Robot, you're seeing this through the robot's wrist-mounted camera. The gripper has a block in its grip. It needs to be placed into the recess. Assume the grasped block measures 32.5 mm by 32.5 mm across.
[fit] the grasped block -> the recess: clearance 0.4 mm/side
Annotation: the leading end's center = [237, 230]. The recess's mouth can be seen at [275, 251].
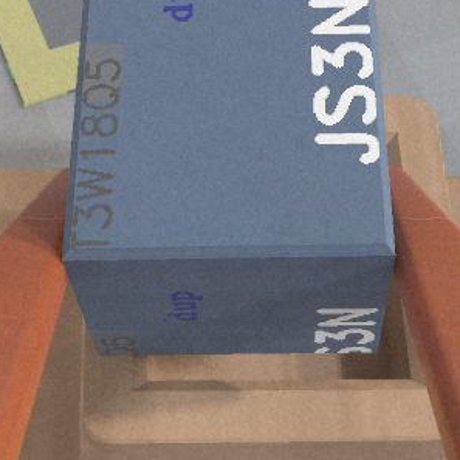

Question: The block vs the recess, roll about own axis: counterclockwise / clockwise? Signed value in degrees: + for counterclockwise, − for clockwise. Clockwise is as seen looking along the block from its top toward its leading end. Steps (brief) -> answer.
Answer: Across its leading end, its midline runs from [113, 232] to [361, 228]
Matched to the recess, that would run from [113, 237] to [360, 224]
So it's rolled about 2° clockwise
Answer: -2

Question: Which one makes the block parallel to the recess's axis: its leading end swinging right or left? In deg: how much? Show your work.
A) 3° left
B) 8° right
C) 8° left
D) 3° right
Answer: Leading end at [237, 230]
20 mm back along its center line: [230, 151]
If it were straight, that would be at [257, 150]
The difference has a component of 25.4 px left
At about 9.07 px/mm, that's 25.4 / 9.07 = 2.8 mm
Its top leans asin(2.8 / 20) = 8° that way, so its leading end points right
Answer: C

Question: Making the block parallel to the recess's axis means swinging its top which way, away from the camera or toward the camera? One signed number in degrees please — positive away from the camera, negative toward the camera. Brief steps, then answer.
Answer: Leading end at [237, 230]
20 mm back along its center line: [230, 151]
If it were straight, that would be at [257, 150]
The difference has a component of 7.4 px toward the camera
At about 7.81 px/mm, that's 7.4 / 7.81 = 0.9 mm
Its top leans asin(0.9 / 20) = 3° that way, so its leading end points away from the camera
Answer: 3

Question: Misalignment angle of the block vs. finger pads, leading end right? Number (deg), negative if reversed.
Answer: 2

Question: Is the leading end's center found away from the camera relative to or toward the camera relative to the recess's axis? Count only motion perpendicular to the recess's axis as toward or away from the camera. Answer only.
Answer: Toward

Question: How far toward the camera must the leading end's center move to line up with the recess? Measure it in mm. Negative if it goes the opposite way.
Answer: -2.7
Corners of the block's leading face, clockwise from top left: [120, 127], [354, 122], [368, 347], [107, 351]
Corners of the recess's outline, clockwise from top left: [147, 139], [385, 143], [415, 374], [148, 375]
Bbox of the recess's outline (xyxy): [147, 139, 415, 375]
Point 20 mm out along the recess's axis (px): [299, 178]
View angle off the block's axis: 26°
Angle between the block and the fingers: 51°
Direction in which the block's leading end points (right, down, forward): [0.04, 0.53, 0.85]
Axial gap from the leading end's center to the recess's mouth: 7.9 mm
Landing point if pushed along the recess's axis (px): [230, 257]
